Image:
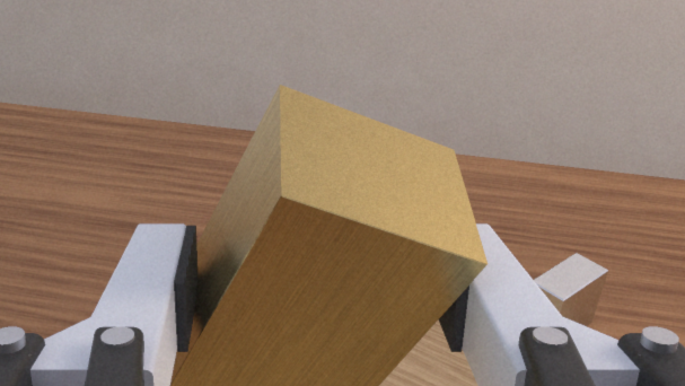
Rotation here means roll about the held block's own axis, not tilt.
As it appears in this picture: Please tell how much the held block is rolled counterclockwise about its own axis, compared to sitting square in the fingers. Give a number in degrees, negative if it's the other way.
-23.3
